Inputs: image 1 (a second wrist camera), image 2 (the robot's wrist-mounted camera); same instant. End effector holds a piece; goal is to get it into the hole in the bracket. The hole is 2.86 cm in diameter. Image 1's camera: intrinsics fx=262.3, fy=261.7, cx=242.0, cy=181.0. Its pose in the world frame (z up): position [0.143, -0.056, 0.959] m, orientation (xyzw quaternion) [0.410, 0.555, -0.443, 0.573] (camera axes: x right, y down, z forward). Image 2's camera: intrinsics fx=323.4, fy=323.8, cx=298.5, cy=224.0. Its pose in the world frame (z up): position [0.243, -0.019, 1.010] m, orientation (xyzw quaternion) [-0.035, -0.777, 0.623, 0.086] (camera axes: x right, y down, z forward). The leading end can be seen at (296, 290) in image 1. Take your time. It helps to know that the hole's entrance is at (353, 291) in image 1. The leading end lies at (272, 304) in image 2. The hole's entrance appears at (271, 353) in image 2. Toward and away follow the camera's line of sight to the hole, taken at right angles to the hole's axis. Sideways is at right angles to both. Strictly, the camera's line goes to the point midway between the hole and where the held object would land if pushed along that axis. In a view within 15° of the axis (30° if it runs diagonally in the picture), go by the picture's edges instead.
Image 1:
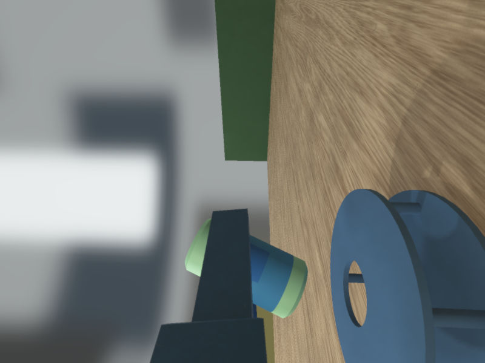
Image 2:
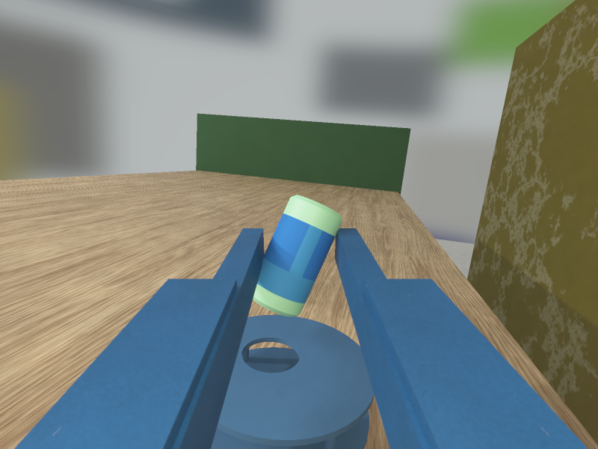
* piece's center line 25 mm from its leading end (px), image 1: (248, 266)
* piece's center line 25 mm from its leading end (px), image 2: (294, 257)
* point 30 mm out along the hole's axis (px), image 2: (275, 297)
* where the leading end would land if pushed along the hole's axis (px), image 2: (269, 352)
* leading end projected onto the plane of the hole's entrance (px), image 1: (352, 292)

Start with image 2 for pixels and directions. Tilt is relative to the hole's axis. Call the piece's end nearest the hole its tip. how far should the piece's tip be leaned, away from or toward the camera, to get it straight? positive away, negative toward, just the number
+12°

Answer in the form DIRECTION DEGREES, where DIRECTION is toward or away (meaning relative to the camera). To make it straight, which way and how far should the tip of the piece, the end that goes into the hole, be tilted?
away 12

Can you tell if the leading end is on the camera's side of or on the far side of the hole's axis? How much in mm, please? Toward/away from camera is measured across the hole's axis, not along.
0.6 mm to the far side

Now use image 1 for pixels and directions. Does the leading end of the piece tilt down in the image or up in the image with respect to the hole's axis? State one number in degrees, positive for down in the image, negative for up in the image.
+23
